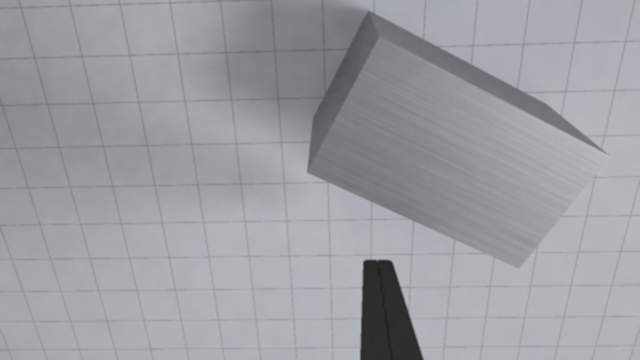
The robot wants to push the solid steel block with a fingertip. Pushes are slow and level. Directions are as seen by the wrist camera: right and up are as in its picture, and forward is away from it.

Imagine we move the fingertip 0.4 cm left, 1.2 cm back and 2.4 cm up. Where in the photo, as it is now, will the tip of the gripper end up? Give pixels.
(365, 161)

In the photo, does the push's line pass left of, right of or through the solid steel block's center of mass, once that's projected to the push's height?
Left of it

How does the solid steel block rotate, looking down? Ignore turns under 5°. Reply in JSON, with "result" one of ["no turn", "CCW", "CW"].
{"result": "CW"}
